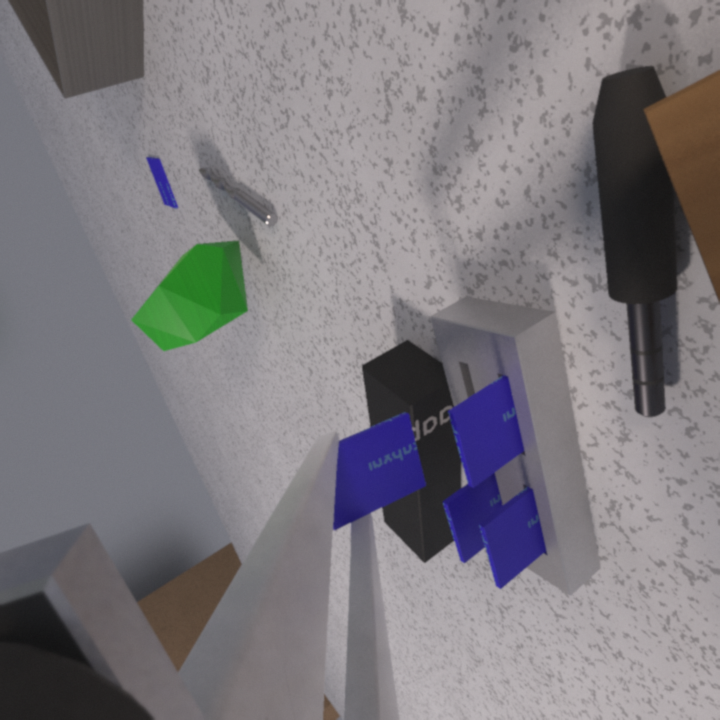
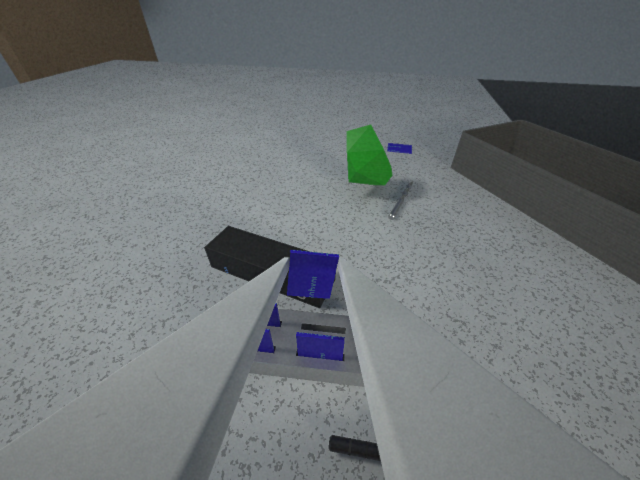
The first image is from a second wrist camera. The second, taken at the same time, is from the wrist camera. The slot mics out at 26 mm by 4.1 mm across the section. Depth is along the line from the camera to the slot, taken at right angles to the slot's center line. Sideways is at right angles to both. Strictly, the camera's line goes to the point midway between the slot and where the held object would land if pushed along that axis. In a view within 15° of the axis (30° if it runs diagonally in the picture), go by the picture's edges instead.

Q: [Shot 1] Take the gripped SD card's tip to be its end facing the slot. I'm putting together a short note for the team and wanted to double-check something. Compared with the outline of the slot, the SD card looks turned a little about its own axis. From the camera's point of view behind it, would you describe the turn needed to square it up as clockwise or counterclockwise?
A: Clockwise
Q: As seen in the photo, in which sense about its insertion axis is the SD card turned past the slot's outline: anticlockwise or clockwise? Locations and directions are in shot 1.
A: anticlockwise
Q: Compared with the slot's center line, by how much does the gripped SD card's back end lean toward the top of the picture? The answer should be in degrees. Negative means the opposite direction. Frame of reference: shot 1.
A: +8
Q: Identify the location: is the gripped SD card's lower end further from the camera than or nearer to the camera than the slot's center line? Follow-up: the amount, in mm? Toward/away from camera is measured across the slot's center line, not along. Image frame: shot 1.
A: further, 12.2 mm
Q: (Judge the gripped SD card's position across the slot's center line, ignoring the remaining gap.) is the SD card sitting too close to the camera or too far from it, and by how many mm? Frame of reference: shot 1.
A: too far from the camera, 12.2 mm
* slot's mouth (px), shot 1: [472, 400]
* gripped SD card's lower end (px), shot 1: [415, 449]
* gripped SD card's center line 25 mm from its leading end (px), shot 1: [343, 482]
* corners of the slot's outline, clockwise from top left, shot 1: [458, 361], [467, 363], [486, 438], [477, 434]
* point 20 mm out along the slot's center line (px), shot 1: [421, 433]
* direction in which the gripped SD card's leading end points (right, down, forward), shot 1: [0.86, -0.32, 0.39]
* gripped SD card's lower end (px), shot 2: [308, 295]
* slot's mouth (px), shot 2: [323, 328]
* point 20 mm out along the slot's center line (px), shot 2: [323, 308]
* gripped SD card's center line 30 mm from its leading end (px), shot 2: [314, 256]
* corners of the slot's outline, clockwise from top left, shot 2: [301, 323], [346, 327], [345, 334], [300, 329]
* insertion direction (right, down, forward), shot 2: [0.00, 0.75, 0.66]
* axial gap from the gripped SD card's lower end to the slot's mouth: 18.6 mm
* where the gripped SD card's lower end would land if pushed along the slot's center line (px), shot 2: [309, 314]
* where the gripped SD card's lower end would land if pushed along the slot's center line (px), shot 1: [461, 419]
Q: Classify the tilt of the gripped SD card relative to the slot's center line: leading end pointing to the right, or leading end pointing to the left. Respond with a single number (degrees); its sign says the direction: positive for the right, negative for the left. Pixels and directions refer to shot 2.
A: -7
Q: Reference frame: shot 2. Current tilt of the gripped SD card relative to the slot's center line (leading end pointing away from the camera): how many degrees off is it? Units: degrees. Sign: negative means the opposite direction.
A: -3
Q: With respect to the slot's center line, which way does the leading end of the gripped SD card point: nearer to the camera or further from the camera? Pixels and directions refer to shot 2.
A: nearer
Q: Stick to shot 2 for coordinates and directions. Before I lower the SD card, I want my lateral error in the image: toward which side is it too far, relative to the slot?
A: The left.
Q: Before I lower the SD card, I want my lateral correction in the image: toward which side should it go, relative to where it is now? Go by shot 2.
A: The right.
